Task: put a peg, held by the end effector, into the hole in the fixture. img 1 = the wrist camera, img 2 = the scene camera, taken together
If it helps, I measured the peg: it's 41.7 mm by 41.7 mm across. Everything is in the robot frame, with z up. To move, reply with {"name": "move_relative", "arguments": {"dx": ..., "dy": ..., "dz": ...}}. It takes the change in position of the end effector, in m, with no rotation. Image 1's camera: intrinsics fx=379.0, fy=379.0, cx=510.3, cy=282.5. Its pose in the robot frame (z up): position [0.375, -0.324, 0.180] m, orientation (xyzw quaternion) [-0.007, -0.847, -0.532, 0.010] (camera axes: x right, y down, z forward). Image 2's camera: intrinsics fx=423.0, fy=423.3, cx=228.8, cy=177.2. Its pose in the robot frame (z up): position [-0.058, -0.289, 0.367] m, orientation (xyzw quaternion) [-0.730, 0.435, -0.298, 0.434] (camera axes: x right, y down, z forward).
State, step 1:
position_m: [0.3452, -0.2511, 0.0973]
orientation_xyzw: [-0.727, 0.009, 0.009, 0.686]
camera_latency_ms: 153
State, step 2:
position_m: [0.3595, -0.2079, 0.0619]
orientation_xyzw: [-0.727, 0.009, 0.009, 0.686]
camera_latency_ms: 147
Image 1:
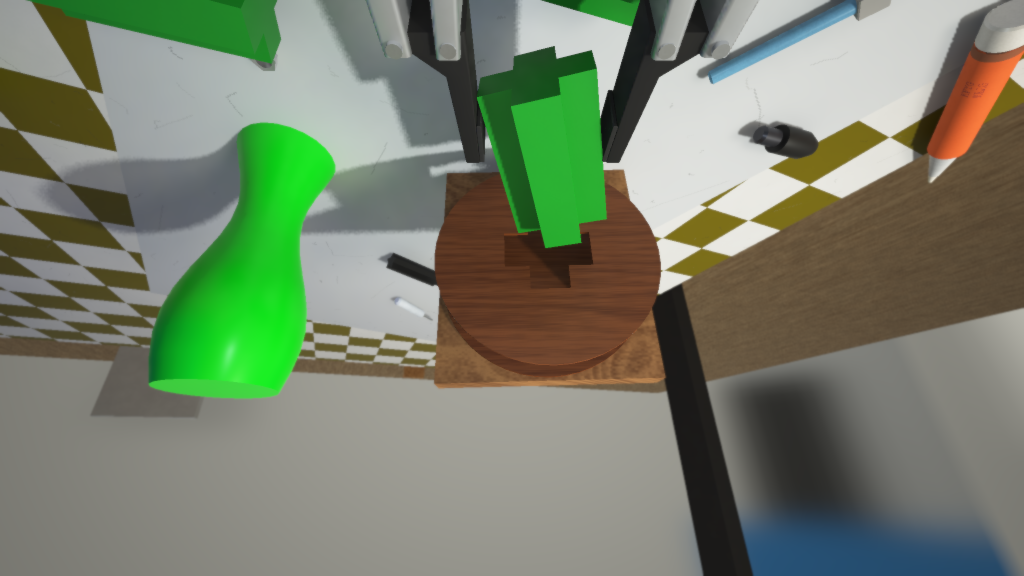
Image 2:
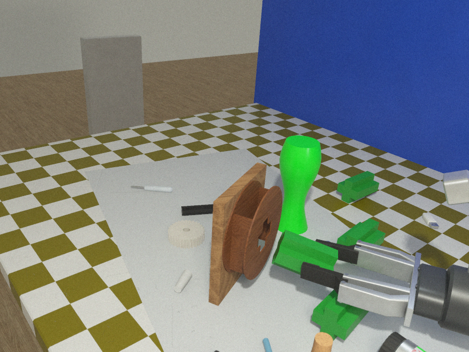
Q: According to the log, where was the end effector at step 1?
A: [0.3452, -0.2511, 0.0973]

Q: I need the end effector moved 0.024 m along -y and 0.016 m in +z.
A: {"name": "move_relative", "arguments": {"dx": 0.0000, "dy": -0.0240, "dz": 0.0160}}
